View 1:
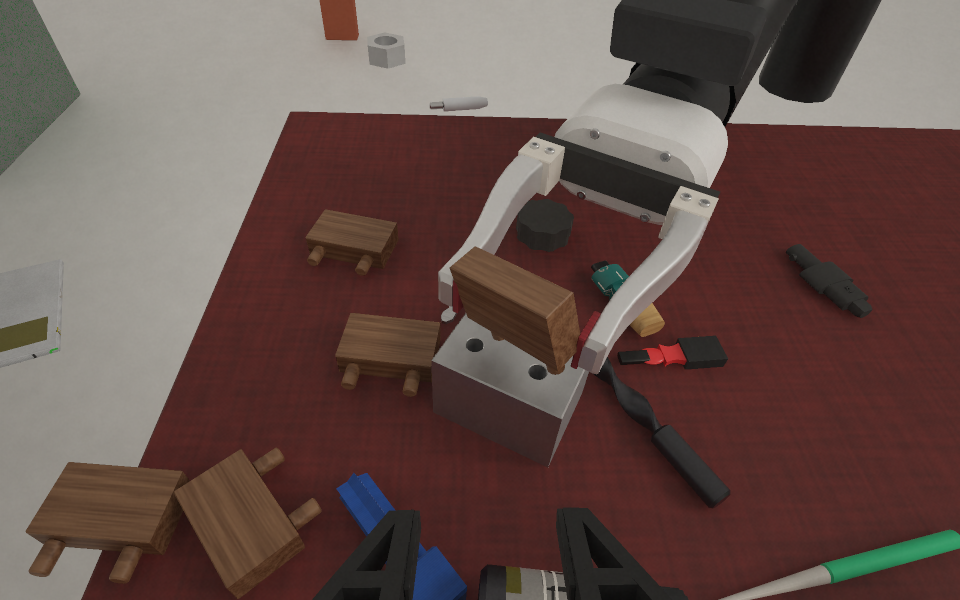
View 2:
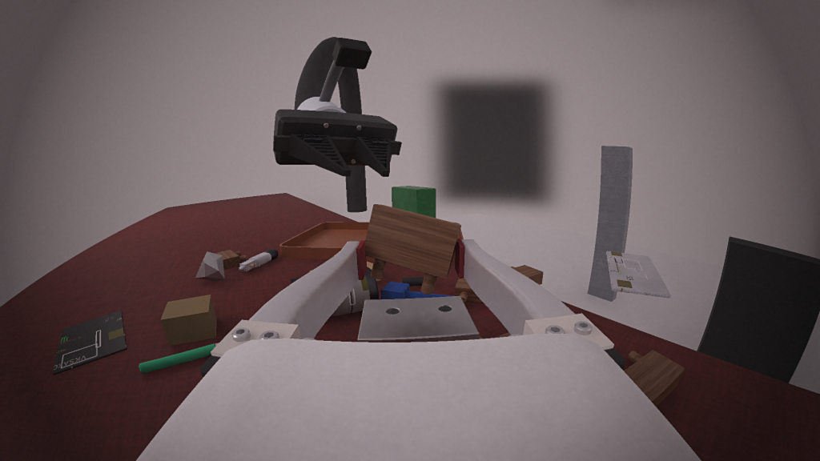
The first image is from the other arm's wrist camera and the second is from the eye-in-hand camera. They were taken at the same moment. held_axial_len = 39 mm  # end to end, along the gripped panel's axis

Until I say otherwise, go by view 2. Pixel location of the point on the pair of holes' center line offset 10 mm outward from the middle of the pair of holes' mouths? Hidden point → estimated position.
(419, 293)

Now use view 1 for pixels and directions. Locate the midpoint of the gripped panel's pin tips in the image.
(527, 351)

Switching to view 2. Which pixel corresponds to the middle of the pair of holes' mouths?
(419, 309)

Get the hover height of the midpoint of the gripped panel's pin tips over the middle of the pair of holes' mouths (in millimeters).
13.7 mm

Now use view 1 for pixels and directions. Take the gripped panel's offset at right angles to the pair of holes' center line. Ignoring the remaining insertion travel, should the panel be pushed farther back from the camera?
Yes.

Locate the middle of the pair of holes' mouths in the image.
(505, 357)

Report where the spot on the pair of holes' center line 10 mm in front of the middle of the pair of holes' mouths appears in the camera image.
(507, 342)

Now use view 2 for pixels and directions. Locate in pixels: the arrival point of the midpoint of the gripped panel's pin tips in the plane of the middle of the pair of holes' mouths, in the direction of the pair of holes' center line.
(401, 308)

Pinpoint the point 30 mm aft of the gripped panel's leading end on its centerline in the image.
(414, 230)

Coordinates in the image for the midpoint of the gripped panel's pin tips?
(400, 285)

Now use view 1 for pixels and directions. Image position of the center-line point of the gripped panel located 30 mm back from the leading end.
(512, 296)

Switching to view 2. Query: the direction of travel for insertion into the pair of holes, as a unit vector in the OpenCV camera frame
[0.02, 0.98, 0.22]

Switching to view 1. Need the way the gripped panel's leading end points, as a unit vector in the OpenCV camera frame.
[0.23, 0.69, 0.69]

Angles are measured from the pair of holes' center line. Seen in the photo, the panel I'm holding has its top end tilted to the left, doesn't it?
Yes

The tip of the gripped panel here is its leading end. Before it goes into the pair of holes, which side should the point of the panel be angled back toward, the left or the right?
It should be angled back toward the left.

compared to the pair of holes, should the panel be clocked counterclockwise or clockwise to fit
counterclockwise

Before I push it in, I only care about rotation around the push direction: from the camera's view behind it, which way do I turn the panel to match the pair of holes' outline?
Counterclockwise

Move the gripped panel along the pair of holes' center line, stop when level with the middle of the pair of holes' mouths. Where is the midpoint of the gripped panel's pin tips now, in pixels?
(523, 372)

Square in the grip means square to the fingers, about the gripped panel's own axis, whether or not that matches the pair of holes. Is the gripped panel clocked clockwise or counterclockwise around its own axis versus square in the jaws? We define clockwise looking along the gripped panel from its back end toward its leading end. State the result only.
clockwise
